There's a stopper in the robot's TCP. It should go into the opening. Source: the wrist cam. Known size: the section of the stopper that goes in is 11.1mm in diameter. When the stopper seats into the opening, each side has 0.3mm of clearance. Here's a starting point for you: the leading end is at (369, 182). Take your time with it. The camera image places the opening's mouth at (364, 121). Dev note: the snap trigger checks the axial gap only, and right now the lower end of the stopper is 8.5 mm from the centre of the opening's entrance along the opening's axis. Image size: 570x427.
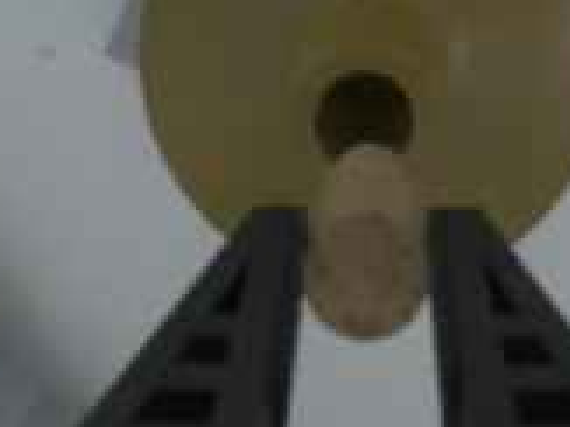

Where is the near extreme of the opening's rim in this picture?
(369, 71)
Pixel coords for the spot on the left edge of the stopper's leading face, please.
(331, 178)
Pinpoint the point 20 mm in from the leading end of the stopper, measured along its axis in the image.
(366, 265)
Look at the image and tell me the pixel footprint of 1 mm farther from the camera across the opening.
8.7
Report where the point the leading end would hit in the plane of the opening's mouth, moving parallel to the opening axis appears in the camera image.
(371, 154)
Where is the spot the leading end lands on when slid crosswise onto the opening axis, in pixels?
(361, 147)
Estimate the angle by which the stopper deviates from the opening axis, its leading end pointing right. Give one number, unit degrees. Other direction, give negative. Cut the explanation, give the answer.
-1.3
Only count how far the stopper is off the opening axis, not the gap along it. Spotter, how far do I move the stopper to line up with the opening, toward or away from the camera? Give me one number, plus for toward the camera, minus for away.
+3.7 mm
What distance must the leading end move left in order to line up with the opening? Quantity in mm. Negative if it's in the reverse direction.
1.3
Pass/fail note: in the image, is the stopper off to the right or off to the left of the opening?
Off to the right
